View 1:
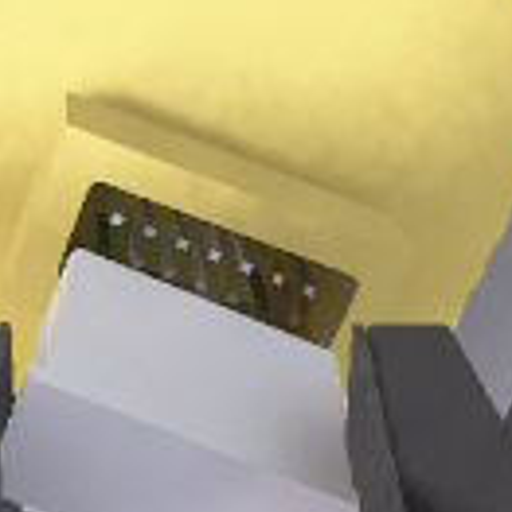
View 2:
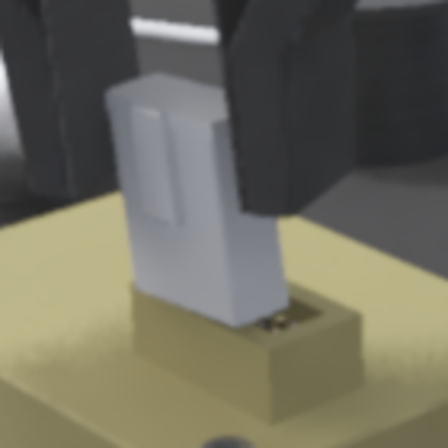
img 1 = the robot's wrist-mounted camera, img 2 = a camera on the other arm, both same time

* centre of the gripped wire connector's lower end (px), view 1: (188, 344)
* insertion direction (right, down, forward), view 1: [-0.08, -0.50, 0.86]
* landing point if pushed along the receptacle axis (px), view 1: (187, 337)

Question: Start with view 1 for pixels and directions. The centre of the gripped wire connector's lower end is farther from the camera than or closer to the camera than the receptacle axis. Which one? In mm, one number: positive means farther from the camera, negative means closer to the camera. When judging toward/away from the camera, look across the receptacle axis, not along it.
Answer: +4.1

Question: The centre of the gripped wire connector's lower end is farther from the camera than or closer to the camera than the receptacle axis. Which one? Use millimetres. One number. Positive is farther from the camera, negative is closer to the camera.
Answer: +4.1

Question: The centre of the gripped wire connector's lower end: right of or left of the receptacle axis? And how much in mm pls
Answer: 2.4 mm left

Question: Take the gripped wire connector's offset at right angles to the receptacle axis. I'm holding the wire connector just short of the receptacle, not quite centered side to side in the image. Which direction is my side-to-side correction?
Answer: Rightward.
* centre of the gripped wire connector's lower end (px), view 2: (211, 298)
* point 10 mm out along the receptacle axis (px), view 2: (240, 216)
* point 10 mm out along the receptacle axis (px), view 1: (221, 330)
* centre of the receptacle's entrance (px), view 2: (244, 296)
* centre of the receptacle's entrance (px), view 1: (209, 278)

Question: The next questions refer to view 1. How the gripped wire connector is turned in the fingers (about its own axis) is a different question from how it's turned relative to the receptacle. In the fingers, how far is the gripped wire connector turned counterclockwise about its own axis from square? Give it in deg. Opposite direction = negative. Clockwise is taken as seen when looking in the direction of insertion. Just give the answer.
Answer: -22.7
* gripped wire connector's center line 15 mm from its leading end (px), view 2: (193, 173)
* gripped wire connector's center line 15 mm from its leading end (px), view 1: (183, 435)

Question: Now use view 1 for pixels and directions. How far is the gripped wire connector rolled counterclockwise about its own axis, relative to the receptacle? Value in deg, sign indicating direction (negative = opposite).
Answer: -0.9
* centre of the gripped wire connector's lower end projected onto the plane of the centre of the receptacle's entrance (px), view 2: (211, 309)

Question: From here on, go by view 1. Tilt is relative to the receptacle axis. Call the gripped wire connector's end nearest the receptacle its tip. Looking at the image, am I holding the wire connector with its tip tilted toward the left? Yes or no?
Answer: No

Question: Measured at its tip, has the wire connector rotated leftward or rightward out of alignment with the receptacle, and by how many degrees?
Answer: Rightward, 5.4°

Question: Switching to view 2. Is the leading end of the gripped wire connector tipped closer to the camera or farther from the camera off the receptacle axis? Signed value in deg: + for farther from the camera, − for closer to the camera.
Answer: -2.7
